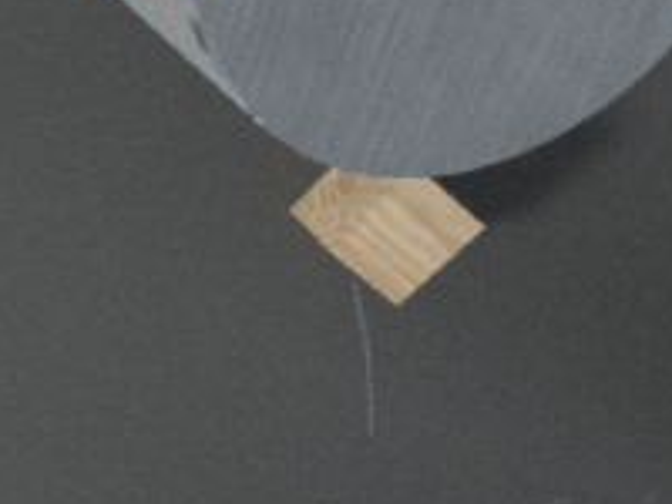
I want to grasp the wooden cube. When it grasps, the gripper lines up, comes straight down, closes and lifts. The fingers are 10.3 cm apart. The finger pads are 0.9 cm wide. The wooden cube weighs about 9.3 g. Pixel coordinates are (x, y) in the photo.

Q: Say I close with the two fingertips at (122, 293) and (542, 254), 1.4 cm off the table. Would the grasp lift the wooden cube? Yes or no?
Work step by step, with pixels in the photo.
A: Way in: clear.
The fingers overlap it by 1.1 cm from their tips.
They meet a corner or a slope.
That's too steep for friction to hold.
Answer: No
